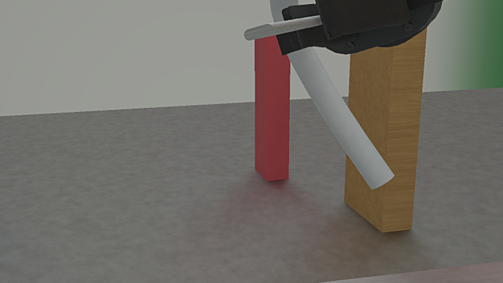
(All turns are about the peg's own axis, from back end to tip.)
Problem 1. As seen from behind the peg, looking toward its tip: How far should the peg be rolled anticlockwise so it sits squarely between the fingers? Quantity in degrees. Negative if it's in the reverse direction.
-5

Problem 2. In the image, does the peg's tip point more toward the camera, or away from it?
toward

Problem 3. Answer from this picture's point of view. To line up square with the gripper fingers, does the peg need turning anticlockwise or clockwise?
anticlockwise

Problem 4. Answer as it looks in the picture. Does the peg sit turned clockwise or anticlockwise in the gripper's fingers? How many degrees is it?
5° clockwise

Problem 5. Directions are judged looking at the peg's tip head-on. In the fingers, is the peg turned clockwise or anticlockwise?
clockwise
